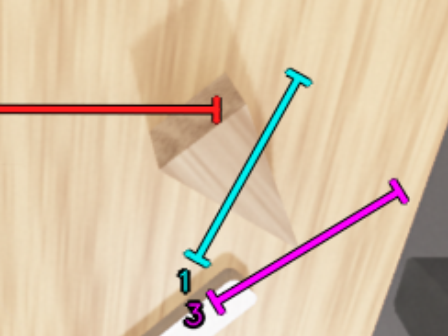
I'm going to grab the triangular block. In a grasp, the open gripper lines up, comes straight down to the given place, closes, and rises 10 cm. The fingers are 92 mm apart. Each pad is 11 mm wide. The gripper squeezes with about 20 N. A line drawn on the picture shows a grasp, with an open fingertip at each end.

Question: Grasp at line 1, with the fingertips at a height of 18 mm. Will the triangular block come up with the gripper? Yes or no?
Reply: Yes
